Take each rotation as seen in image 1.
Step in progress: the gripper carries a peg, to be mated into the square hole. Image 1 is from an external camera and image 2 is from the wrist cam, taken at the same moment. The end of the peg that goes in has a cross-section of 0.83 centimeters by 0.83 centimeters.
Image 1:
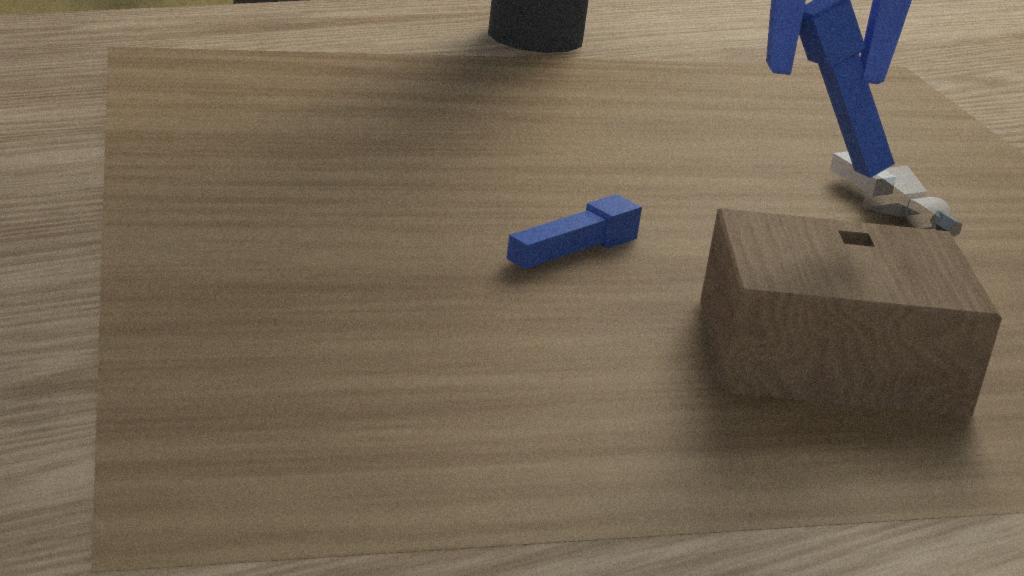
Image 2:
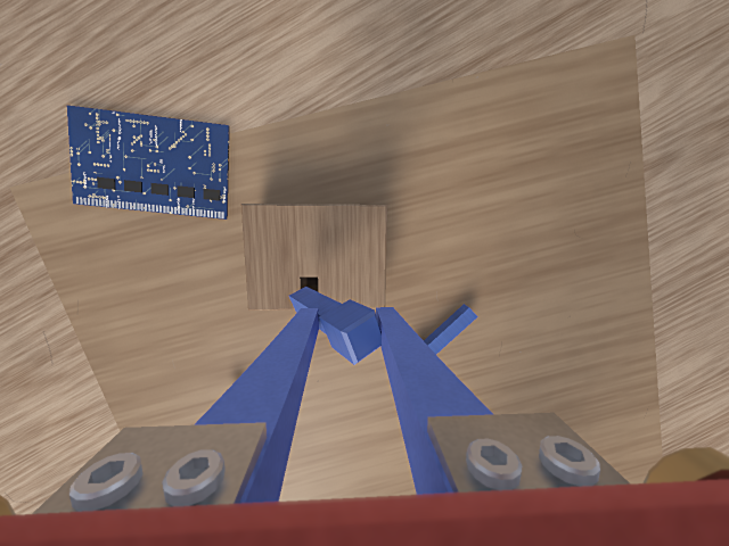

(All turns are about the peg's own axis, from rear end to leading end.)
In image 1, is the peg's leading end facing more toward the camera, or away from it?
away

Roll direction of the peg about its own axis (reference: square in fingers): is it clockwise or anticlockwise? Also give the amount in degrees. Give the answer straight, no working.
anticlockwise, 21 deg

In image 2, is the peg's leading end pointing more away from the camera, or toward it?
away

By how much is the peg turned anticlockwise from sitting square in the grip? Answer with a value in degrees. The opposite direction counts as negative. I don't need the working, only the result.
21
